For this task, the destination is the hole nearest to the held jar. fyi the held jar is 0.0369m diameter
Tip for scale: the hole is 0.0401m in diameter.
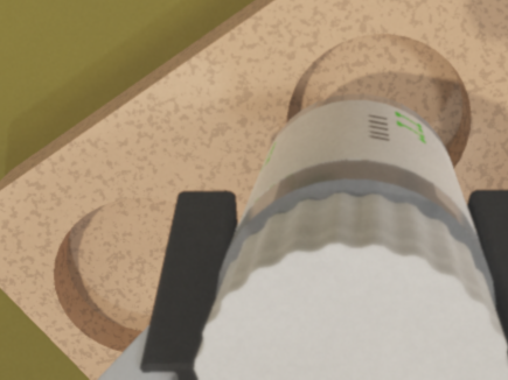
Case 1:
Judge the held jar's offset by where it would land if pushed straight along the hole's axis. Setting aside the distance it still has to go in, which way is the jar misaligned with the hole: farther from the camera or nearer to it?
Farther
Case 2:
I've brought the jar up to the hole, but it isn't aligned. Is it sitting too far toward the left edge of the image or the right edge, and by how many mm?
The left edge, 7.3 mm
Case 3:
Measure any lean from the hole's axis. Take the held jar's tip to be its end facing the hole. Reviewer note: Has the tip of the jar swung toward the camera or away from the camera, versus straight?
The tip has swung 4° away from the camera.
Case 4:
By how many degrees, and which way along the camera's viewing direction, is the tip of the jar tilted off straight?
4° away from the camera
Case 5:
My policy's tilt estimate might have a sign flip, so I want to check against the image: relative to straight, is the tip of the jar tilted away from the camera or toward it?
The tip is tilted away from the camera.
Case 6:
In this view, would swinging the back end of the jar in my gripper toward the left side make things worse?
Yes
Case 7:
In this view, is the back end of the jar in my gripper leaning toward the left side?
Yes
